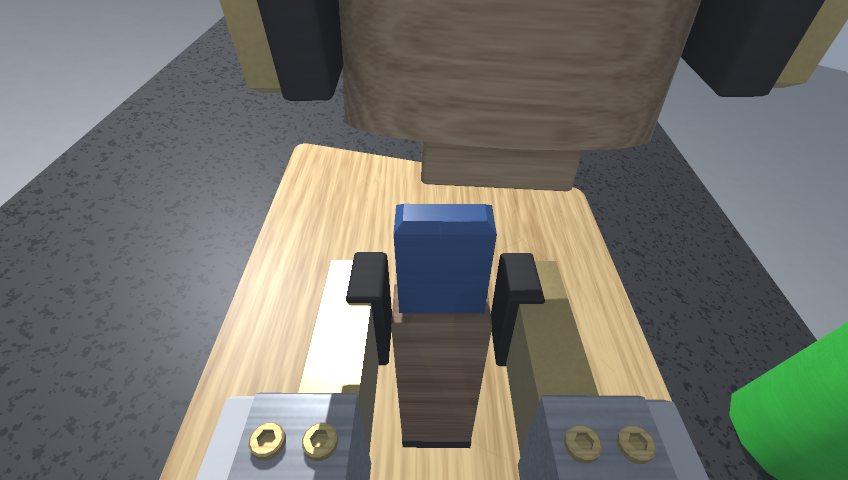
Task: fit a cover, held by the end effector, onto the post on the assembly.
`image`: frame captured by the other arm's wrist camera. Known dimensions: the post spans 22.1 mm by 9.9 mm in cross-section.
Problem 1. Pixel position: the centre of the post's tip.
(444, 212)
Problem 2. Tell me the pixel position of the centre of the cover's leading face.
(491, 170)
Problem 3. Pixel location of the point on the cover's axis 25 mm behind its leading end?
(512, 33)
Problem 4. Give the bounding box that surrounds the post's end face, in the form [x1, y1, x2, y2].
[402, 203, 487, 221]
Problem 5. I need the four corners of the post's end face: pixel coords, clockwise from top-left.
(404, 203), (485, 204), (487, 221), (402, 221)
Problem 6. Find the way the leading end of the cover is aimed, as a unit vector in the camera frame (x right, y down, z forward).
[-0.05, 0.83, 0.56]
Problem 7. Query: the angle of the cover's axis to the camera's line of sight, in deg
66 degrees
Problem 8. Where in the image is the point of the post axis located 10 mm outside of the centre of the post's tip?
(446, 174)
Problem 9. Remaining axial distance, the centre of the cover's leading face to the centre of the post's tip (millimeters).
11 mm
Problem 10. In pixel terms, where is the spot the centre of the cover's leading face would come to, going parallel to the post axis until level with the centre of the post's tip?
(486, 211)
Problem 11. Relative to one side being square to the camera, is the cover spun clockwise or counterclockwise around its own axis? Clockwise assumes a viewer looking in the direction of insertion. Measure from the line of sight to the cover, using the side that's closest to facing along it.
Counterclockwise
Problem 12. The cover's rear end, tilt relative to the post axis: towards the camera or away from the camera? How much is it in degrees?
Away, 10 degrees
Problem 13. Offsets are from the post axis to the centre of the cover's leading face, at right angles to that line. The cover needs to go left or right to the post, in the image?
Left
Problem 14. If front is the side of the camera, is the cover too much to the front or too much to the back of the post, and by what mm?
Too much to the back, 1 mm.
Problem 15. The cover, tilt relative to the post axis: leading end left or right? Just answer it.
Left
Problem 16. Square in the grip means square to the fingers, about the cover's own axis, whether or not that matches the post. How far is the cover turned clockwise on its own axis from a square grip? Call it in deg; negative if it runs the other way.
0
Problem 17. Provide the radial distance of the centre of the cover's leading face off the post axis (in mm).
9 mm
